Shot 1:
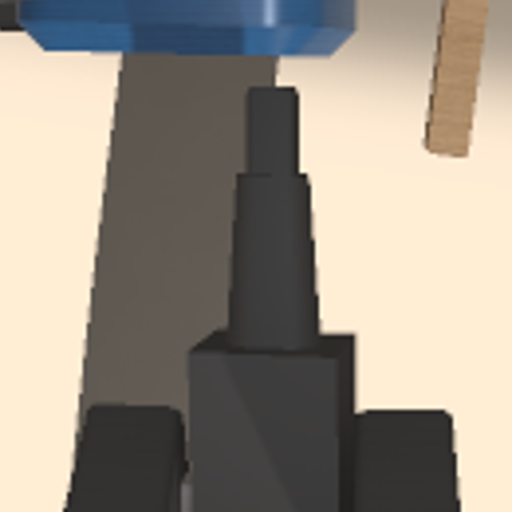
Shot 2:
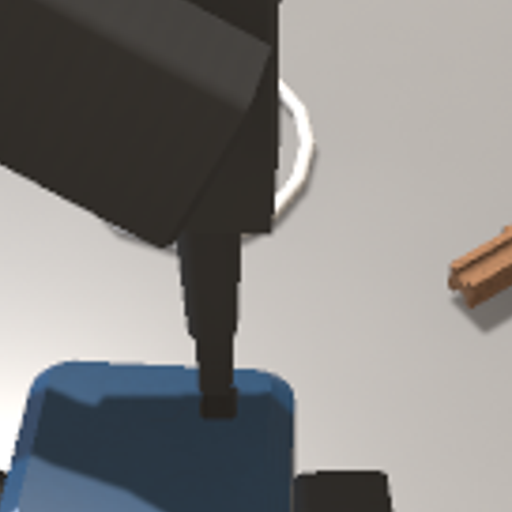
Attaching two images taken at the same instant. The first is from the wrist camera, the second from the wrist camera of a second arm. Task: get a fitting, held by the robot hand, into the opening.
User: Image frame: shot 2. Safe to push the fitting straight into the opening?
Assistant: Yes. It's lined up and straight, so slide it straight in.
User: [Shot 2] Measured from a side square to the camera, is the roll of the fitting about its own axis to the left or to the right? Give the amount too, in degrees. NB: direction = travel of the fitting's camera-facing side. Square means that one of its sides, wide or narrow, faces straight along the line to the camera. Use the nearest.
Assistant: Left, 6.7 deg
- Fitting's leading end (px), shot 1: x=272, y=87
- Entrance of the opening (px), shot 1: x=273, y=56
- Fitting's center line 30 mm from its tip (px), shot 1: x=276, y=482
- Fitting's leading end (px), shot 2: x=216, y=381
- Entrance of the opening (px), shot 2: x=219, y=402
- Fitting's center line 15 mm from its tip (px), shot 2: x=209, y=230
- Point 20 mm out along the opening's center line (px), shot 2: x=209, y=200
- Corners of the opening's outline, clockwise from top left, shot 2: x=202, y=383, x=239, y=385, x=236, y=420, x=198, y=419
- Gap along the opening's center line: 2 mm
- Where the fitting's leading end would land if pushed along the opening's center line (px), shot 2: x=217, y=402
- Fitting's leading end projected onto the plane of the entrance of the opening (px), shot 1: x=273, y=56
